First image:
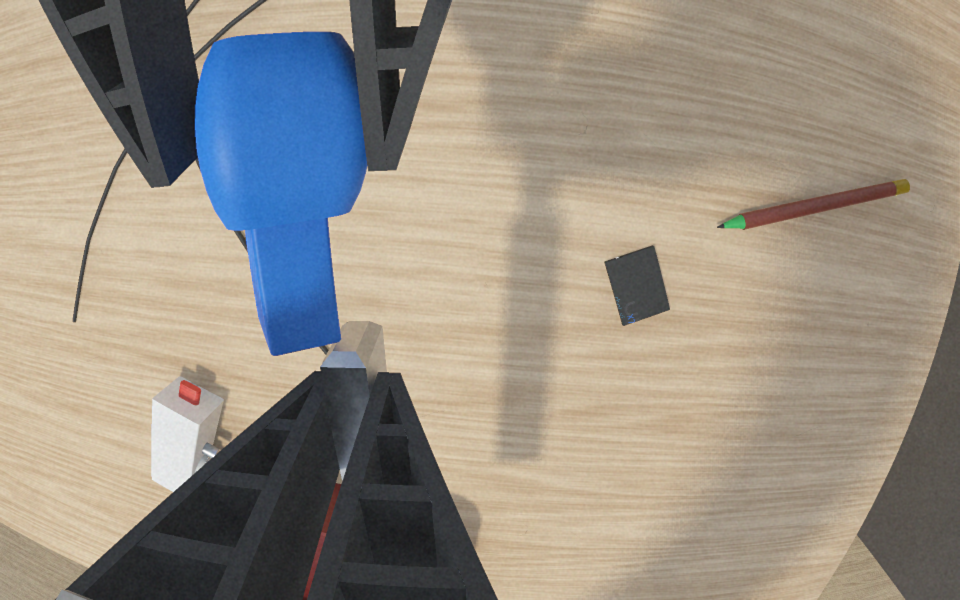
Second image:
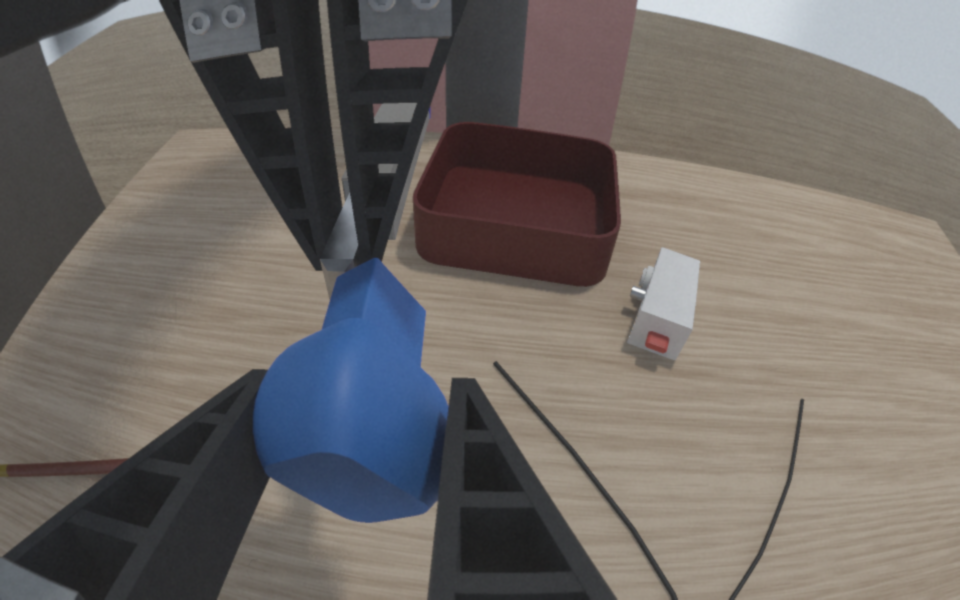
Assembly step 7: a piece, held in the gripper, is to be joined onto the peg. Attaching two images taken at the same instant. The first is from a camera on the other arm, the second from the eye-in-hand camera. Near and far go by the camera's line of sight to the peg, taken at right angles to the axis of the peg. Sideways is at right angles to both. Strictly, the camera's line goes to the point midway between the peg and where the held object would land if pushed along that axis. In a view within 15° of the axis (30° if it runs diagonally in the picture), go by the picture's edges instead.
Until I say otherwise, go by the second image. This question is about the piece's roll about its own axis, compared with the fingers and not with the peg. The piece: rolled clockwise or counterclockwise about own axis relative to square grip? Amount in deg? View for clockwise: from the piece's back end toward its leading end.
30 degrees counterclockwise
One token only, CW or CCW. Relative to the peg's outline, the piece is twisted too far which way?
CCW
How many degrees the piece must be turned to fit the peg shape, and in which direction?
30° clockwise
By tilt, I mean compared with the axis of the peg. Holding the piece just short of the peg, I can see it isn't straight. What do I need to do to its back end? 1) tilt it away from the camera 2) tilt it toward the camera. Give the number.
2
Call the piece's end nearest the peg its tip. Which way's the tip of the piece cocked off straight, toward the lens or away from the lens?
Toward
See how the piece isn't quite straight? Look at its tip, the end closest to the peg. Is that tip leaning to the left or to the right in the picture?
Left
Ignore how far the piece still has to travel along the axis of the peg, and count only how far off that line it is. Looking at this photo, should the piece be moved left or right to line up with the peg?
It should be moved left.
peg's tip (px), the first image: (351, 335)
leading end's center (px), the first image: (296, 329)
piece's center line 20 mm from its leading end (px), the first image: (281, 220)
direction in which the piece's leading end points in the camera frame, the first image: [0.02, 0.94, 0.35]
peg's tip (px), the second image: (339, 290)
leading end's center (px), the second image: (382, 294)
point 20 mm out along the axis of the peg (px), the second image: (319, 352)
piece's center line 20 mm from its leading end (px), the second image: (369, 362)
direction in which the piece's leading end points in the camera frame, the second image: [0.00, -0.70, 0.71]
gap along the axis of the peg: 1.0 mm
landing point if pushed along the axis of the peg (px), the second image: (382, 291)
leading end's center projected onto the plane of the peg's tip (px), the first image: (297, 334)
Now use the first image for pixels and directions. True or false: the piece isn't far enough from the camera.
False
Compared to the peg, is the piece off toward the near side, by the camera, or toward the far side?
Toward the far side, 3.7 mm.
